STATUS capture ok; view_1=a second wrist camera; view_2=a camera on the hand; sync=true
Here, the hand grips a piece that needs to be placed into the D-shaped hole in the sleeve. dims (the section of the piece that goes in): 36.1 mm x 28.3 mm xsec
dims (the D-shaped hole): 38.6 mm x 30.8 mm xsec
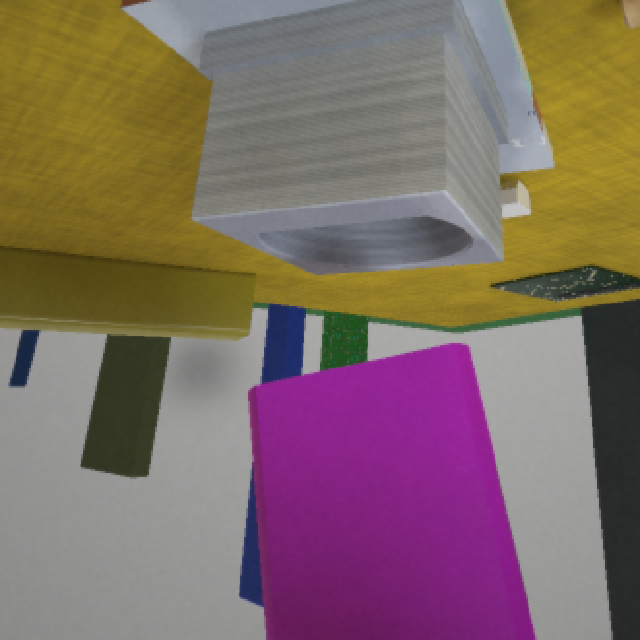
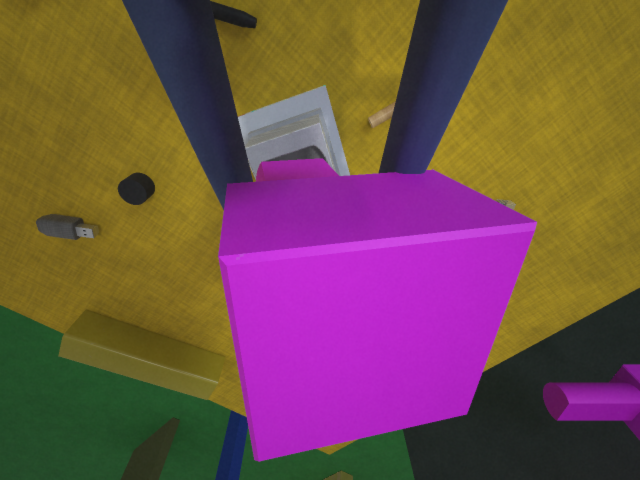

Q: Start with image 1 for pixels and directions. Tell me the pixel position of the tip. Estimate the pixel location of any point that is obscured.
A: (362, 372)

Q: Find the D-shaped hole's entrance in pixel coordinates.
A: (366, 243)

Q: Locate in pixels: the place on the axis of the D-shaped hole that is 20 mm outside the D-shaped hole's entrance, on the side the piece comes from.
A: (361, 356)

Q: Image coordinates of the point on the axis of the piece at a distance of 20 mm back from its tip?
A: (383, 509)

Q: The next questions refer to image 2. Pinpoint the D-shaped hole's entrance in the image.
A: (294, 173)

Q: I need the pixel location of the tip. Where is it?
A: (293, 180)

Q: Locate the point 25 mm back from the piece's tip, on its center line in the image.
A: (301, 198)

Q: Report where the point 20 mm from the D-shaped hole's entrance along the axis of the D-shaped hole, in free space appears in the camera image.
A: (292, 187)

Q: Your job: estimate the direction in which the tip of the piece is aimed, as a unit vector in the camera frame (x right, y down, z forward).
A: [-0.20, -0.46, 0.86]

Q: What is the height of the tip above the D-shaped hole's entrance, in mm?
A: 22.9

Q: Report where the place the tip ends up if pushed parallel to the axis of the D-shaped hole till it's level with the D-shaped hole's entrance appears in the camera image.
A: (295, 166)

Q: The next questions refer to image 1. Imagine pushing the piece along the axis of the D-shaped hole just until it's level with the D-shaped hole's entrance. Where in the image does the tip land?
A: (368, 236)

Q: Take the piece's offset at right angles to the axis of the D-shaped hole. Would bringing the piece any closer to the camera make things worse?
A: Yes

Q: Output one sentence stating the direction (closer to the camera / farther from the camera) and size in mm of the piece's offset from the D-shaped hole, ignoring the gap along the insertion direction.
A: The piece is 4.5 mm closer to the camera.

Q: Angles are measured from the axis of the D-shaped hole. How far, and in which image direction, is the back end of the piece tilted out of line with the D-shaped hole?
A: 11° to the right

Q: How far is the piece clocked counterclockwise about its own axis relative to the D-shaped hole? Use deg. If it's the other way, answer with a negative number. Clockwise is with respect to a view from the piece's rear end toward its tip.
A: -18

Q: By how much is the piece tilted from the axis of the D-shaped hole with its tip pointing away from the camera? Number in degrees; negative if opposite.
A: +4

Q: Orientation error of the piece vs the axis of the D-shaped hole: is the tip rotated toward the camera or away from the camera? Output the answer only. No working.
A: away
